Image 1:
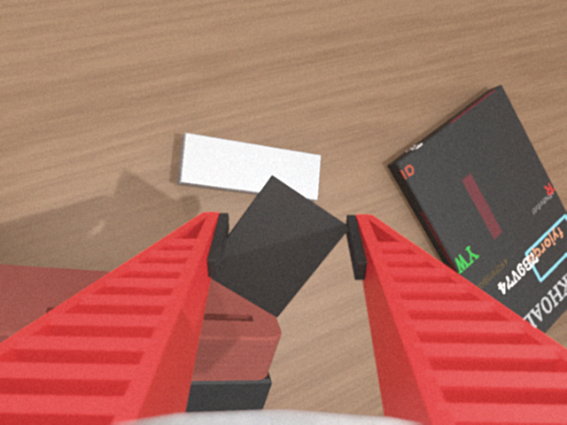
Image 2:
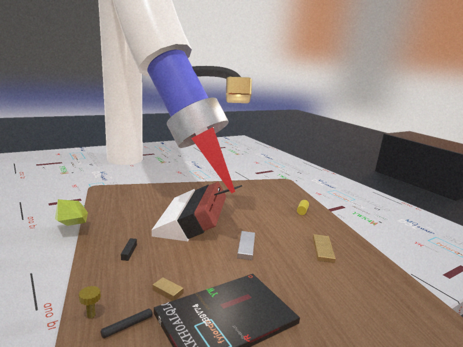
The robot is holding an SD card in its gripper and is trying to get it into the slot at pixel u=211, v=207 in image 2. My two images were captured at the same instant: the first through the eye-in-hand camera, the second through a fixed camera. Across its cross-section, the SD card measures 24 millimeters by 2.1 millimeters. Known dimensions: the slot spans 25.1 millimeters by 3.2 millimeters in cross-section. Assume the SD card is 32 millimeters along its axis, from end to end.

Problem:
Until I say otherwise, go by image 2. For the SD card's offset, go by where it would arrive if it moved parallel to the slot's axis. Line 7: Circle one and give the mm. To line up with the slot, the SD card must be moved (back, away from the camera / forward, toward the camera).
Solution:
Back, away from the camera, 4.8 mm
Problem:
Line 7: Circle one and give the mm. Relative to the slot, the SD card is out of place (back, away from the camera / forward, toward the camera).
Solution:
Forward, toward the camera, 4.8 mm
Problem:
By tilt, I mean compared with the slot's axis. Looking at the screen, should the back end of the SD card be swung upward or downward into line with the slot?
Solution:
upward
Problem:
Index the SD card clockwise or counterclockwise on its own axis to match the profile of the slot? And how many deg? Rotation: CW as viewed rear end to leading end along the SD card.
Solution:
16 deg counterclockwise
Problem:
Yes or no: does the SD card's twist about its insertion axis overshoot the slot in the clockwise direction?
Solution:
Yes
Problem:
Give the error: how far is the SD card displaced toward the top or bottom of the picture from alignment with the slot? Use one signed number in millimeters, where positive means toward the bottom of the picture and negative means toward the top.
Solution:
-14.9 mm
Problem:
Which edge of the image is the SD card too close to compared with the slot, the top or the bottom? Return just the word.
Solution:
top
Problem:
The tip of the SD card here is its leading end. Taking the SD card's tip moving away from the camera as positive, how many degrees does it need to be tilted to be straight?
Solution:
-20°
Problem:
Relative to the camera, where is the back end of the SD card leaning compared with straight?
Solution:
Toward the camera
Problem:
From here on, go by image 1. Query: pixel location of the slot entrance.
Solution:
[215, 316]
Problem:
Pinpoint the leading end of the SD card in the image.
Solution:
[240, 294]
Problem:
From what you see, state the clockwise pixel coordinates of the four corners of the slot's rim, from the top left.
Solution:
[174, 312], [251, 315], [254, 321], [175, 319]
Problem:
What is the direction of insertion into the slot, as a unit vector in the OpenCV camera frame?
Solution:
[-0.27, 0.87, 0.41]
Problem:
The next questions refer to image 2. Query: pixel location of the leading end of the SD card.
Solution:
[219, 192]
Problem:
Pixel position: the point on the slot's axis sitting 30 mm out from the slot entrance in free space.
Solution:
[230, 200]
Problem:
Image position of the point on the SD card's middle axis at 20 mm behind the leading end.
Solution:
[230, 189]
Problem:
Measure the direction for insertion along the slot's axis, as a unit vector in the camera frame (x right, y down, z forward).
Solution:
[-0.88, 0.39, 0.26]
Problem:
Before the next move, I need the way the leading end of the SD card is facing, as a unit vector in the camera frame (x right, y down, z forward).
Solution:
[-0.78, 0.26, 0.57]
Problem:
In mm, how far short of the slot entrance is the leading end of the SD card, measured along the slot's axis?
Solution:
21.0 mm
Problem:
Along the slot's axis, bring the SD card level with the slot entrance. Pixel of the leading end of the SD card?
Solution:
[205, 198]
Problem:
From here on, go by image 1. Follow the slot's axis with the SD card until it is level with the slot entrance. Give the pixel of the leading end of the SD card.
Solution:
[223, 353]
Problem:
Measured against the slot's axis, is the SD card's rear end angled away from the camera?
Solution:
Yes
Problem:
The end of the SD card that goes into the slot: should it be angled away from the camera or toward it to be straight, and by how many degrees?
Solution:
Away from the camera, 7°
